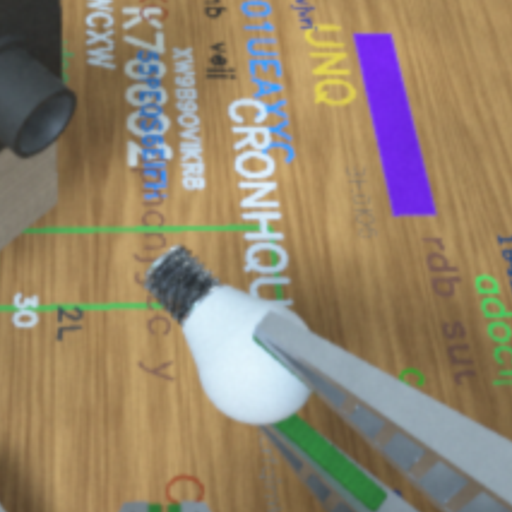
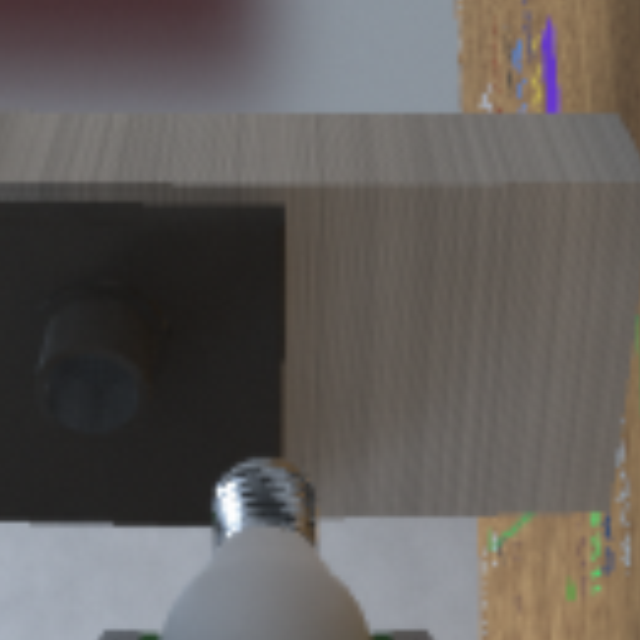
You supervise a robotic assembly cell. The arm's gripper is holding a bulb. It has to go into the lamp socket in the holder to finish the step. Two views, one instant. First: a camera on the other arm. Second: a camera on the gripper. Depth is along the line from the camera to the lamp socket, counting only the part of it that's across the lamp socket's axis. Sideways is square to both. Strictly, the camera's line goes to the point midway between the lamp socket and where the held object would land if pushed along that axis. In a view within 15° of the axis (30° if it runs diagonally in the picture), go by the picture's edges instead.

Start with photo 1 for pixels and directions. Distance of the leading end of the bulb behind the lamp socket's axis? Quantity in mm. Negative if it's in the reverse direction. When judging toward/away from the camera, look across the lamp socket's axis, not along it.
+23

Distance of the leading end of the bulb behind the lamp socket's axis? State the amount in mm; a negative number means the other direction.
+23

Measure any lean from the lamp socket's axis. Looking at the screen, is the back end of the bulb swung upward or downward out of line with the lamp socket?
downward
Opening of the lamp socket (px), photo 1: (46, 124)
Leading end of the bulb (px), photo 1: (162, 265)
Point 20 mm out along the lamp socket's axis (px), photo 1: (124, 191)
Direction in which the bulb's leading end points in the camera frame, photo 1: [-0.68, -0.62, 0.39]
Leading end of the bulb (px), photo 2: (265, 494)
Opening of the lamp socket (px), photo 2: (91, 394)
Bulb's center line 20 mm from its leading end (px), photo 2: (265, 616)
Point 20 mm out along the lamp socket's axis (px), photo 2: (74, 484)
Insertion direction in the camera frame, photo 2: [0.01, -0.36, 0.93]
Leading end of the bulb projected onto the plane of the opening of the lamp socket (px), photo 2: (266, 369)
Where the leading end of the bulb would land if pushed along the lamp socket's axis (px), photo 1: (65, 178)

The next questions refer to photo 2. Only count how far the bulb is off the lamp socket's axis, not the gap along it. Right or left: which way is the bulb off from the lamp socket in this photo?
It's off to the right.

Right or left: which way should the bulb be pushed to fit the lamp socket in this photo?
It should be pushed to the left.
